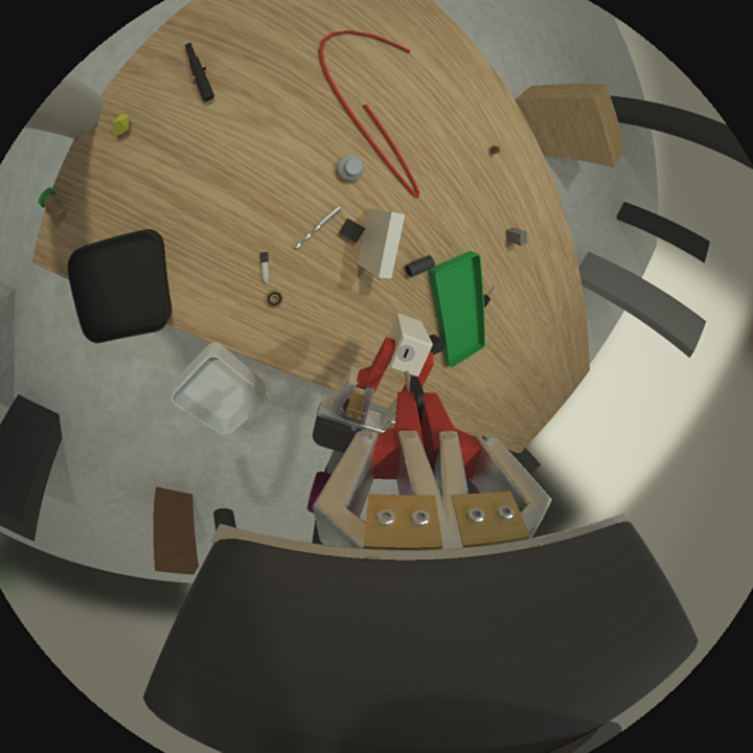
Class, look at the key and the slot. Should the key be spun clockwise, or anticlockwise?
clockwise
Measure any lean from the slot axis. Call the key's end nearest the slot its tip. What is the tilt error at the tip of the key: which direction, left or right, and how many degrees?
Left, 4°
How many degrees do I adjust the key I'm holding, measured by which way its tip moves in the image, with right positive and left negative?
4°
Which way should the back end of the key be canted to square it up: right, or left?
It should be canted left.
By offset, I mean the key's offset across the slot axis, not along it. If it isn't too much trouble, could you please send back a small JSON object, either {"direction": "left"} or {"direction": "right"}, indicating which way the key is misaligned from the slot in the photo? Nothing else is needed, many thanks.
{"direction": "left"}
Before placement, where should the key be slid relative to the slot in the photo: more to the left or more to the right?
It should be slid more to the right.
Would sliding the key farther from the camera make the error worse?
Yes
